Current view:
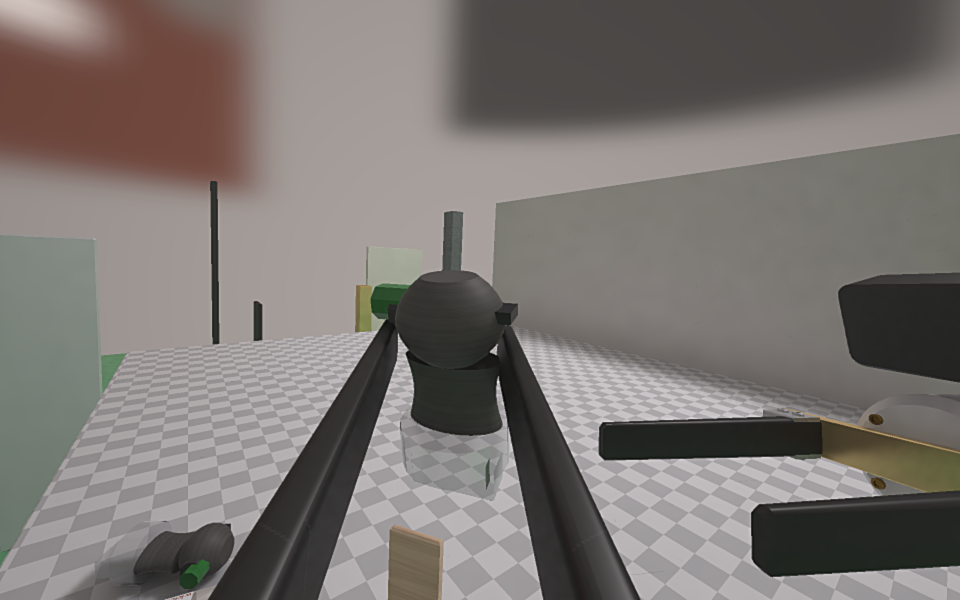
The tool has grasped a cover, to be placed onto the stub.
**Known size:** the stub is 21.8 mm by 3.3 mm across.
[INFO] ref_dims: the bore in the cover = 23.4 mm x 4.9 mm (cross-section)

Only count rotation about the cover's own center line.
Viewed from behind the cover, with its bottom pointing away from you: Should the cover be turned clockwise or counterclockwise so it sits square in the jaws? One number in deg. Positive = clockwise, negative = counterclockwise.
-22
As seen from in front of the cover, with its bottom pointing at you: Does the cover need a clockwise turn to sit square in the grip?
yes
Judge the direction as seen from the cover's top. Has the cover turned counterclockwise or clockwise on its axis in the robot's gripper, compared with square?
clockwise
